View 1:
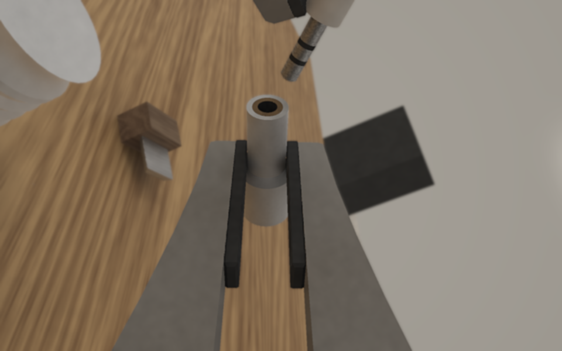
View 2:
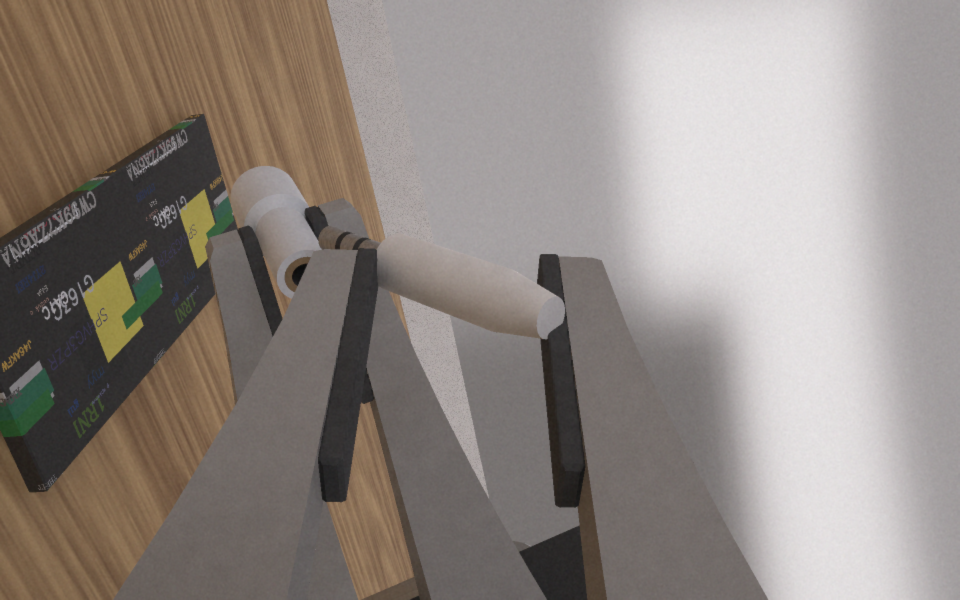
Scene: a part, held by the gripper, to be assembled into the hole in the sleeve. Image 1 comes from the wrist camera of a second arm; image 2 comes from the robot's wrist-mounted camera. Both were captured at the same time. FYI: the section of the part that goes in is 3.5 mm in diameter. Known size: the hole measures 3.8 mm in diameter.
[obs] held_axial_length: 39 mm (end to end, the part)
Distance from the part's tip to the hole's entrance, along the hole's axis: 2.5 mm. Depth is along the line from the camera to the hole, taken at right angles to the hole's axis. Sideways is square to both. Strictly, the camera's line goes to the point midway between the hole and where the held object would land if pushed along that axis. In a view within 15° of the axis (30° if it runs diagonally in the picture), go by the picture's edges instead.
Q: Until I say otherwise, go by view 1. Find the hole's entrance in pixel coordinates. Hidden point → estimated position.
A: (267, 106)
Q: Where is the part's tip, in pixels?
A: (287, 77)
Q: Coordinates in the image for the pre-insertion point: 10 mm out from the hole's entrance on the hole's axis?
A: (268, 60)
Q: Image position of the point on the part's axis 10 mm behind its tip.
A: (311, 34)
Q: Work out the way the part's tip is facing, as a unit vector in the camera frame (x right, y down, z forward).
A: [-0.43, 0.69, 0.58]
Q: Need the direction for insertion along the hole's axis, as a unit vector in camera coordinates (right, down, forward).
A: [-0.03, 0.72, 0.70]
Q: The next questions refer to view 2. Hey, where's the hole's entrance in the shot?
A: (305, 275)
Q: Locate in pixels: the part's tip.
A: (326, 237)
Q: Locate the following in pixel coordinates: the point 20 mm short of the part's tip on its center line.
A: (427, 273)
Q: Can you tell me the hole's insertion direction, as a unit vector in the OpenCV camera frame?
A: [-0.40, -0.48, 0.78]
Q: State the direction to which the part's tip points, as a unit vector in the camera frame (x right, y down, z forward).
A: [-0.72, -0.26, 0.64]
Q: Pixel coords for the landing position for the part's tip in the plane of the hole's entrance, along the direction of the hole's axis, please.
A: (321, 229)
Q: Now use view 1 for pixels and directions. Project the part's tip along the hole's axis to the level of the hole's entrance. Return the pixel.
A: (287, 88)
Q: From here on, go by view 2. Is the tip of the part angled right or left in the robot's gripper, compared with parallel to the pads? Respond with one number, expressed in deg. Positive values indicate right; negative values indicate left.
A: -46
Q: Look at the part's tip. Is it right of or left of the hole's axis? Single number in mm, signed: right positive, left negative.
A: 5
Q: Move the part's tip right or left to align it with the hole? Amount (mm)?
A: 5 mm left
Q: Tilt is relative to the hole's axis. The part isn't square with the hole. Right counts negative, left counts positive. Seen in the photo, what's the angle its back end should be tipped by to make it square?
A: 24°
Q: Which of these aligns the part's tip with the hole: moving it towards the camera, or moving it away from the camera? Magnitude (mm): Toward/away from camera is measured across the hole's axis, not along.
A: 5 mm away
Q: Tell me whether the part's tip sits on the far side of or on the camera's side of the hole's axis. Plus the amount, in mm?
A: 5 mm to the camera's side
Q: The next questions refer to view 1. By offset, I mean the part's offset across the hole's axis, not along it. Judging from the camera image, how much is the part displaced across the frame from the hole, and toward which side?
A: 4 mm toward the right
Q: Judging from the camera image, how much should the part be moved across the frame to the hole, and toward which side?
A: 4 mm toward the left
